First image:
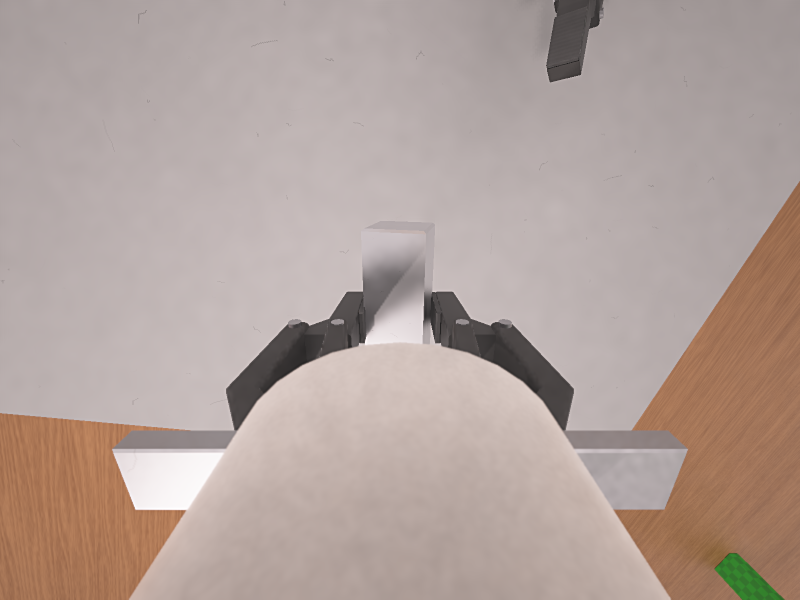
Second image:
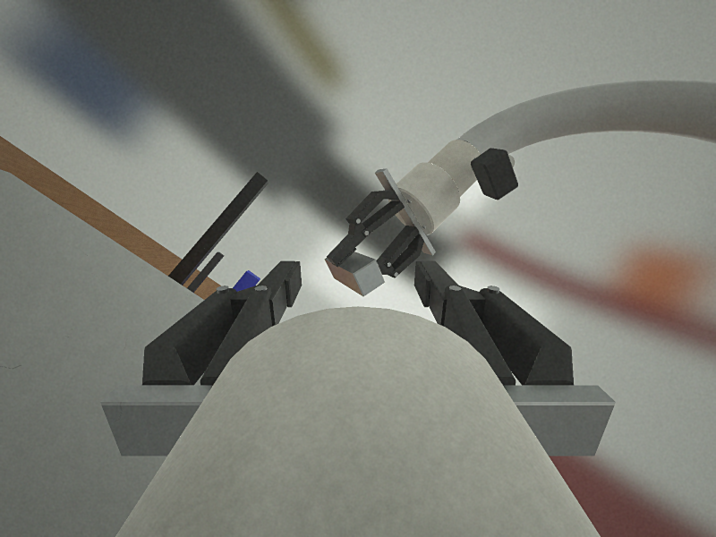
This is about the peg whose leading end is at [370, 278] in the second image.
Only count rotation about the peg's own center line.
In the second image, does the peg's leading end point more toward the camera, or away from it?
Toward
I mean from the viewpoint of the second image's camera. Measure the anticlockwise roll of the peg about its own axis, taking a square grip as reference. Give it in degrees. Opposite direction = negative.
-13.2
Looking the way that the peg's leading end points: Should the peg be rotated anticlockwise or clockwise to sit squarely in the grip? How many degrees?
13.2° clockwise
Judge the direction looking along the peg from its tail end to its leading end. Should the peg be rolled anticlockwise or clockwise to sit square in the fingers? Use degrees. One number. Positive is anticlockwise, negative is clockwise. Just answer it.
-13.2
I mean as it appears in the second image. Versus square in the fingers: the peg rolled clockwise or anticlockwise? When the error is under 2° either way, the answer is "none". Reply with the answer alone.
Clockwise
